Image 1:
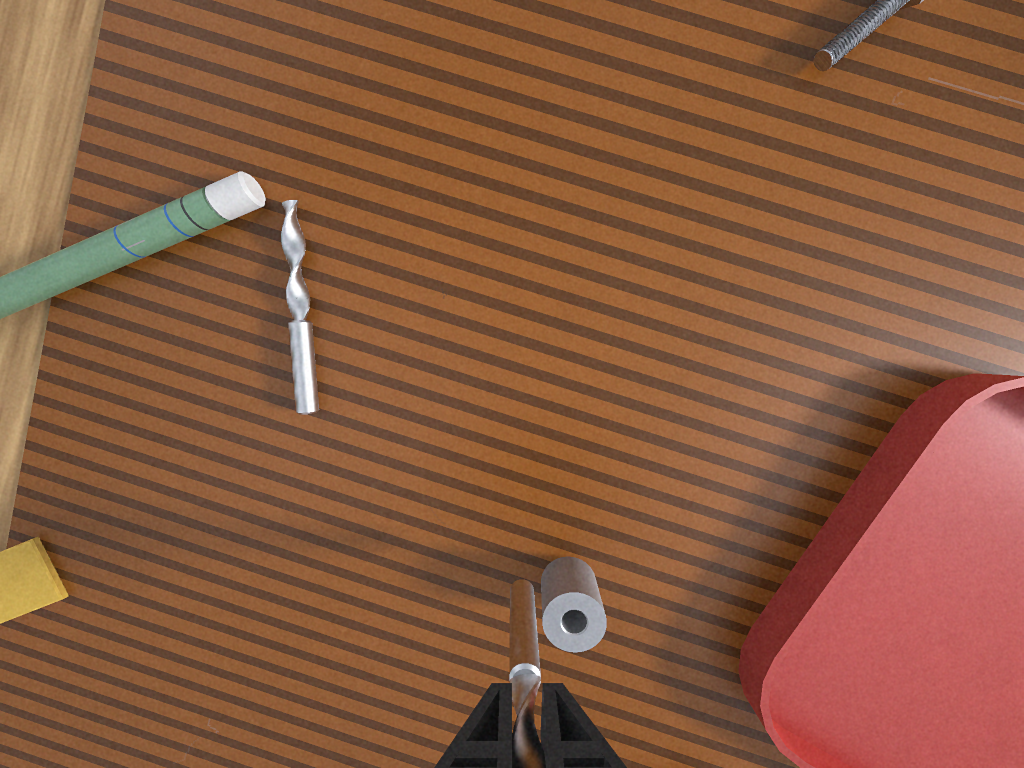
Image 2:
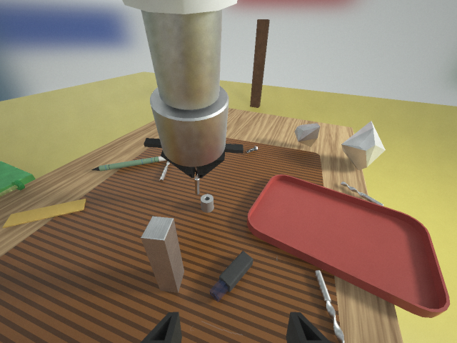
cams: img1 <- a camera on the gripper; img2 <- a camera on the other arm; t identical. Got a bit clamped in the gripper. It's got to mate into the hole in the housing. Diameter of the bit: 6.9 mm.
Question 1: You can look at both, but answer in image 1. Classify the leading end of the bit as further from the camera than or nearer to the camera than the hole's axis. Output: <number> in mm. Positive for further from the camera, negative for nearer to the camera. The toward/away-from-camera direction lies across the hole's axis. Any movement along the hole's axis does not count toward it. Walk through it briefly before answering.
Image 1: leading end at (521, 588), hole at (574, 622)
Image 2: leading end at (197, 193), hole at (207, 198)
Let g be the gap along the axis, d the offset away from image 1's camera, and s the offset to the right in image 1
s ≈ -14.7 mm
In image 1 it looks -9.8 mm out along the axis: 0.59 g + 0.8 d + 0.07 s = -9.8
In image 2 it looks 8.7 mm out along the axis: 0.72 g - 0.69 d - 0.05 s = 8.7
Solving: g = 0.3 mm, d = -11.2 mm
=> -11.2
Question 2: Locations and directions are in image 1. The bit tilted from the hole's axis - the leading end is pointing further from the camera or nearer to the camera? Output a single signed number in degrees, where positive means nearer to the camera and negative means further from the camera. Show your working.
Leading end at (521, 588)
30 mm back along its center line: (525, 679)
If it were straight, that would be at (518, 672)
The difference has a component of 7.6 px further from the camera
At about 4.29 px/mm, that's 7.6 / 4.29 = 1.8 mm
Its rear end leans asin(1.8 / 30) = 3° that way, so its leading end points nearer to the camera
=> 3
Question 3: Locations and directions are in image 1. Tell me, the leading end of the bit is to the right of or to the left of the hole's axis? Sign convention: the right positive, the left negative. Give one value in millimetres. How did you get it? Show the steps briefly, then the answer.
Leading end at (521, 588), hole at (574, 622)
Gap along the axis ≈ 0.4 mm
Pushed straight in, it lands at (521, 587)
Its miss has a component of 50.4 px to the left
Scale that way ≈ 3.44 px/mm
Offset = 50.4 / 3.44 = 14.7 mm
=> -14.7
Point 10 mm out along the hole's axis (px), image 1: (578, 648)
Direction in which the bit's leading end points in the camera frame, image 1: [0.00, -0.15, 0.99]
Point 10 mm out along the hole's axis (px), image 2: (206, 193)
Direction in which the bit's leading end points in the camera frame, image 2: [-0.07, 0.79, 0.61]
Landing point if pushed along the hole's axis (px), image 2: (197, 193)
